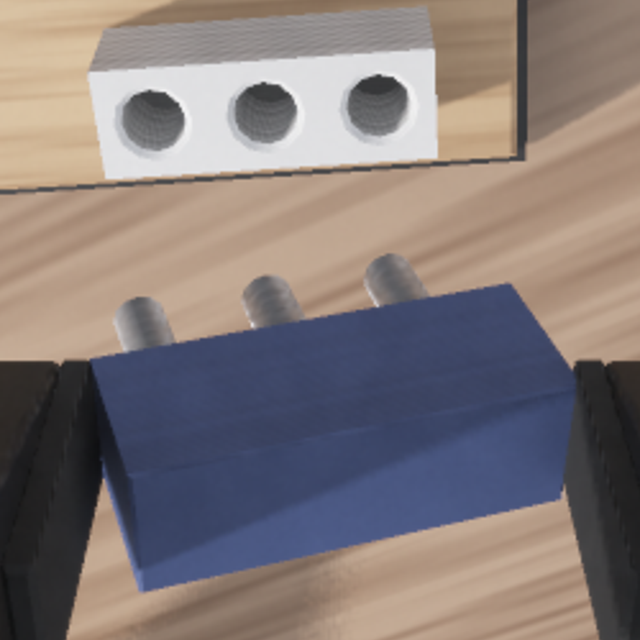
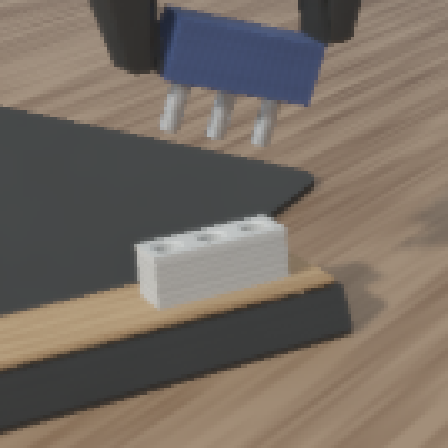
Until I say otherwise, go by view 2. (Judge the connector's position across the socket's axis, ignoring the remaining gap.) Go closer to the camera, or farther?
Farther.
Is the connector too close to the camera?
Yes.
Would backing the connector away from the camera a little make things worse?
No
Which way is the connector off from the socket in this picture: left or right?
right
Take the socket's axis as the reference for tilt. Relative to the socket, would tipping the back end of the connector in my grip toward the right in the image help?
No
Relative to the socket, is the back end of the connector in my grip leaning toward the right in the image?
Yes
